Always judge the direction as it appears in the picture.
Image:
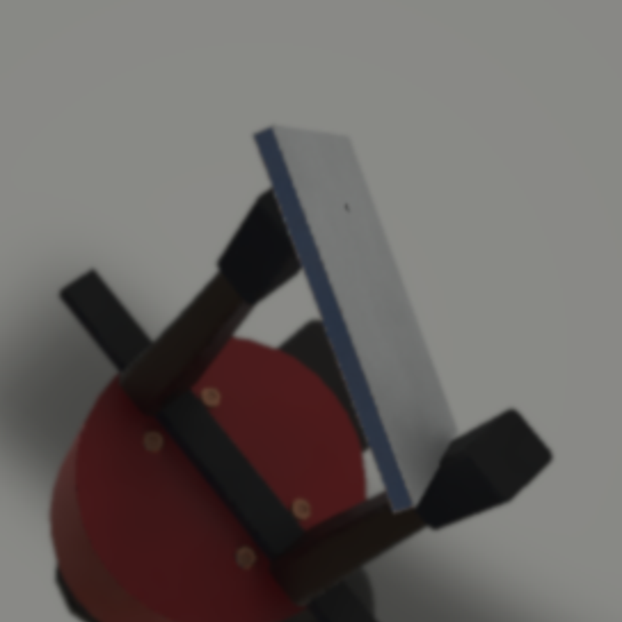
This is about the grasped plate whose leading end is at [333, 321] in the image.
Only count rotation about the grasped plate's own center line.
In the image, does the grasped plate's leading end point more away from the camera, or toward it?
toward
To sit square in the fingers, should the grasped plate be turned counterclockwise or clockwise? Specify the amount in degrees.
19.5 degrees counterclockwise
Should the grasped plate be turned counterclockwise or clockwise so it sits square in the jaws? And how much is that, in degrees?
19.5 degrees counterclockwise
